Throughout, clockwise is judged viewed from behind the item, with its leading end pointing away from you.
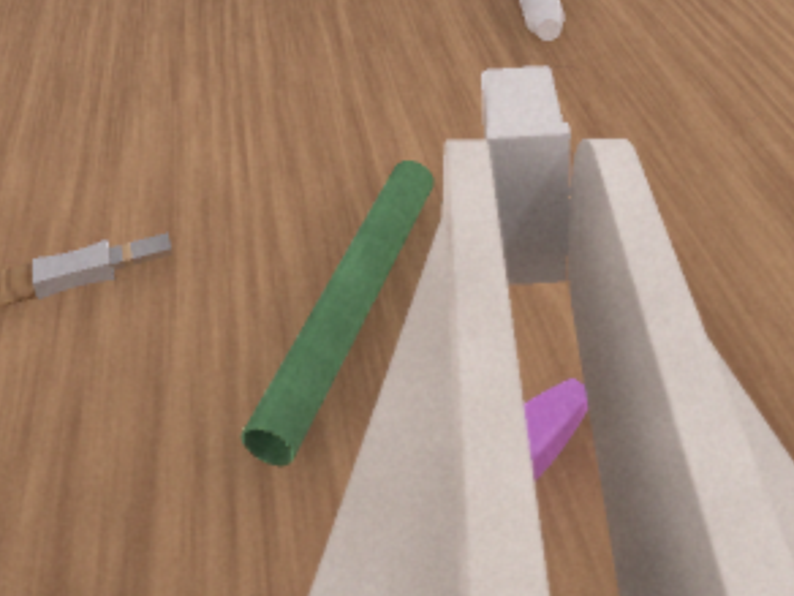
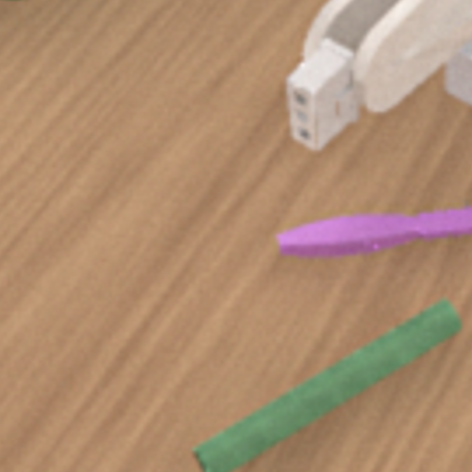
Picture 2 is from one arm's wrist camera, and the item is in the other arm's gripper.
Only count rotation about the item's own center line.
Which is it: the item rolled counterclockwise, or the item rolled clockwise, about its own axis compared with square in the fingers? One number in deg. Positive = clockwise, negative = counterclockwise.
-4.3

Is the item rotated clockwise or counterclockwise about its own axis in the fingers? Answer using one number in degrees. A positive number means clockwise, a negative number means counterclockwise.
-4.3
